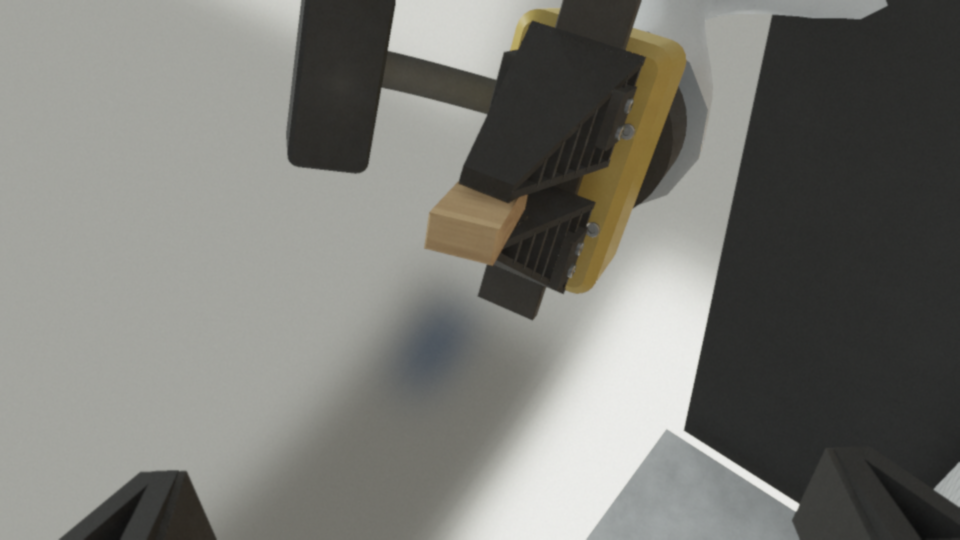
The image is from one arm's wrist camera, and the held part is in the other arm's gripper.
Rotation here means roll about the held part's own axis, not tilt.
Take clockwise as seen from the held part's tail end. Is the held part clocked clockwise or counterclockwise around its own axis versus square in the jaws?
Clockwise
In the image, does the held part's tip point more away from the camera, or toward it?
Toward
